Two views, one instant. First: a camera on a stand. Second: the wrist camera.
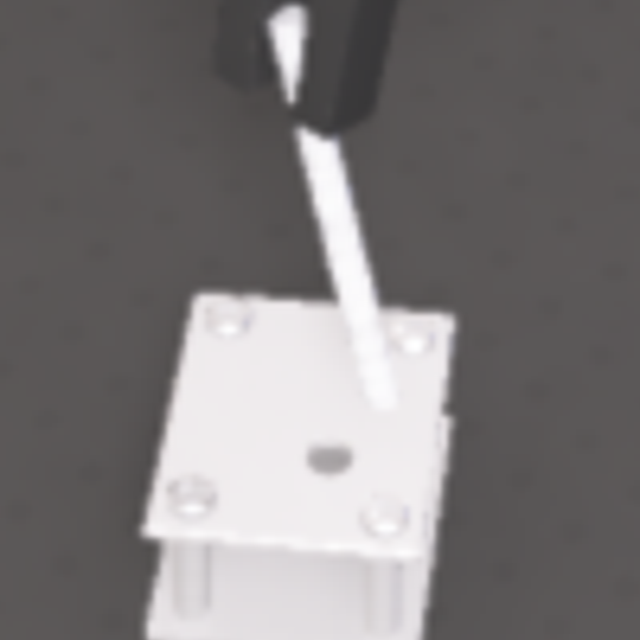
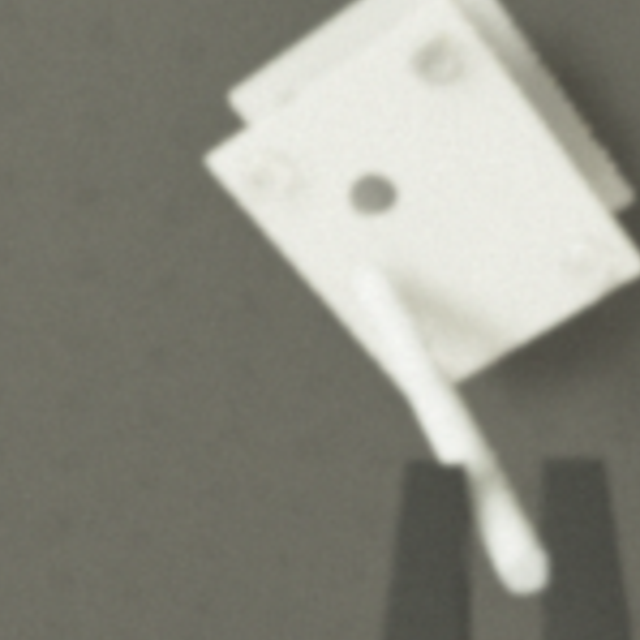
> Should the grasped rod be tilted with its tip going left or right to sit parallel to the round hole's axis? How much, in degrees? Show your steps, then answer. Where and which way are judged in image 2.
Tip at (372, 280)
50 mm back along its center line: (491, 502)
If it were straight, that would be at (341, 514)
The difference has a component of 147.1 px right
At about 9.6 px/mm, that's 147.1 / 9.6 = 15.3 mm
Its rear end leans asin(15.3 / 50) = 18° that way, so its tip points left
Final answer: 18° right
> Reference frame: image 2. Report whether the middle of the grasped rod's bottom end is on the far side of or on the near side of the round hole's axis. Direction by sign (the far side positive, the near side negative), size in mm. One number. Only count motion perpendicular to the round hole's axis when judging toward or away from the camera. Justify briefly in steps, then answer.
Image 2: tip at (372, 280), round hole at (373, 196)
Image 1: tip at (382, 399), round hole at (329, 456)
Let g be the gap along the axis, d the offset away from image 2's camera, and s the offset to the right in image 2
s ≈ 1.3 mm
In image 2 it looks 10.7 mm out along the axis: 0.44 g + 0.9 d - 0.01 s = 10.7
In image 1 it looks 7.7 mm out along the axis: 0.68 g + 0.46 d + 0.57 s = 7.7
Solving: g = 3.3 mm, d = 10.3 mm
Final answer: 10.3
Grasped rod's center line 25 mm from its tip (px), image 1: (344, 248)
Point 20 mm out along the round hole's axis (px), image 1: (331, 353)
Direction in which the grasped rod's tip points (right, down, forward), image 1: [0.19, 0.91, 0.36]
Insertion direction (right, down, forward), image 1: [-0.05, 0.84, 0.55]
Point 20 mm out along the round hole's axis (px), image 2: (363, 271)
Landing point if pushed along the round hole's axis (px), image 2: (374, 268)
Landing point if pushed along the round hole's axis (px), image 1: (381, 416)
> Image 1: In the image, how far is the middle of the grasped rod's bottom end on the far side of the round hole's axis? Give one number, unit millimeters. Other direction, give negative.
7.6
